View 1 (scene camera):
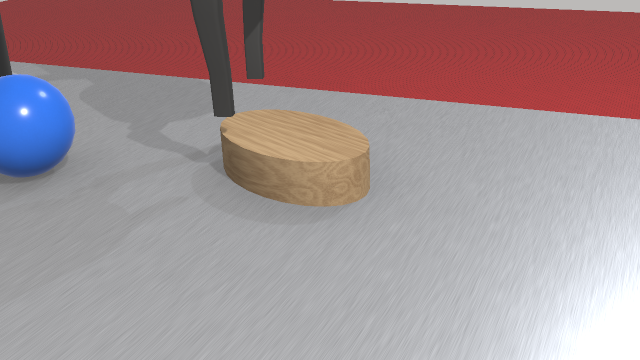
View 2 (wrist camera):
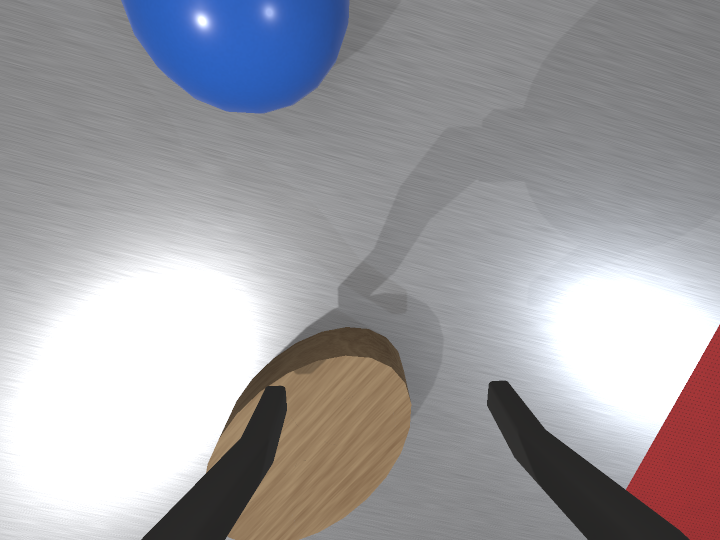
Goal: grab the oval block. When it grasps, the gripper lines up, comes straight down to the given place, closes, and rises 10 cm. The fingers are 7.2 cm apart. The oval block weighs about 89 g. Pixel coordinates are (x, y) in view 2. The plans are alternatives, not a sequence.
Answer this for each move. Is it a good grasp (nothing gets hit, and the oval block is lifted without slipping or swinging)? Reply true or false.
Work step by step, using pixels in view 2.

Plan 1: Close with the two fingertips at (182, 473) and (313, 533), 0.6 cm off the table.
Way in: clear.
The fingers overlap it by 2.0 cm from their tips.
They meet a corner or a slope.
That's too steep for friction to hold.
Answer: false

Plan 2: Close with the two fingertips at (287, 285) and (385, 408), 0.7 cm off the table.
Way in: a finger hits the oval block at (387, 453).
Answer: false

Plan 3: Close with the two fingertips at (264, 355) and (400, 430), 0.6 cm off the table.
Way in: clear.
The fingers overlap it by 2.0 cm from their tips.
Width at the pads: 6.3 cm
Once gripped, the pads press on it about 10° from head-on.
Weight: about 89 g
Center of mass: (307, 437), 2.1 cm horizontally from the middle of where it's gripped
The pads can hold that.
Answer: true
